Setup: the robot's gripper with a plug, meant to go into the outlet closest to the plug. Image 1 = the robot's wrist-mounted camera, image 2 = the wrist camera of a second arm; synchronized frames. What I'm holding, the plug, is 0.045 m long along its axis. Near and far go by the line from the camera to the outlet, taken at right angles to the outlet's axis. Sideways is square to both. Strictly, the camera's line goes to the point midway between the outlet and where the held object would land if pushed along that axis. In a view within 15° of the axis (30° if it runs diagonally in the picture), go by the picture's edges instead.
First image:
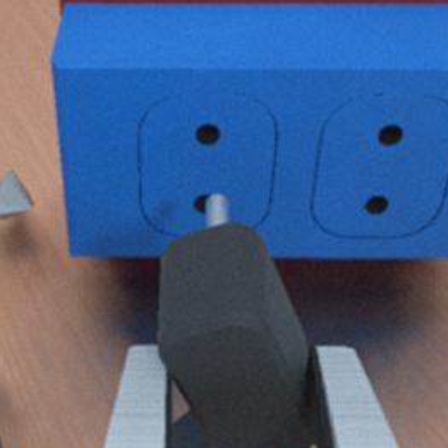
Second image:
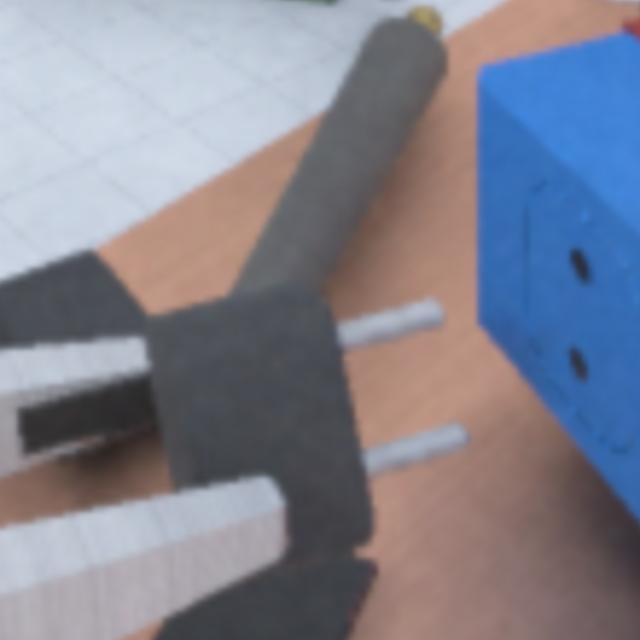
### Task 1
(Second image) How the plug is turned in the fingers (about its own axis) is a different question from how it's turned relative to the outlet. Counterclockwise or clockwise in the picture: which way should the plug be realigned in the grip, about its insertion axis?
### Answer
clockwise

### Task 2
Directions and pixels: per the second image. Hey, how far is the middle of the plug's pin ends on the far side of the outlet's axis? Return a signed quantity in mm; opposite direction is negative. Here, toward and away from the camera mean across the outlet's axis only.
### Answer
-3.8

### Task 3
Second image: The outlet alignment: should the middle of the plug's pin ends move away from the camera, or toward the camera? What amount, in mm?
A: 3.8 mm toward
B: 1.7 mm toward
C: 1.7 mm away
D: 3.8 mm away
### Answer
D

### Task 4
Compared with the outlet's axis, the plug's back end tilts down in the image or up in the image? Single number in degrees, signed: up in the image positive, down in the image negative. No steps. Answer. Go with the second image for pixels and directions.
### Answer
0.0

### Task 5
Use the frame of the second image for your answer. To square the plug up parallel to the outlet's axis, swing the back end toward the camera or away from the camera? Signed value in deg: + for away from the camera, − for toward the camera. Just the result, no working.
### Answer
-1.0

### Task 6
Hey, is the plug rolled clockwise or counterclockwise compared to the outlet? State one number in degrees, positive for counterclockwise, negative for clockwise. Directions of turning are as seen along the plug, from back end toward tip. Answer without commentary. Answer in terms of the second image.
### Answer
22.6

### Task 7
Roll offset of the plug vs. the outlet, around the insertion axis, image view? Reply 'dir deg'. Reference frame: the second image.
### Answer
ccw 22.6
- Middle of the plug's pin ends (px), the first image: (232, 236)
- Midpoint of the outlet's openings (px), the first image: (206, 170)
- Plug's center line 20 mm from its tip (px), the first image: (236, 301)
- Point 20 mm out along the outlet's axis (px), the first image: (208, 222)
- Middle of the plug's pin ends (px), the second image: (451, 374)
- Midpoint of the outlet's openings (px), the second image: (579, 316)
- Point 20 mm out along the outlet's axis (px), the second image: (466, 347)
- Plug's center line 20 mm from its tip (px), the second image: (330, 408)
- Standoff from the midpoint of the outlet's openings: 25.4 mm
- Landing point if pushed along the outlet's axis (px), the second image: (597, 332)
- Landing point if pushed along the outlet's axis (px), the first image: (227, 169)
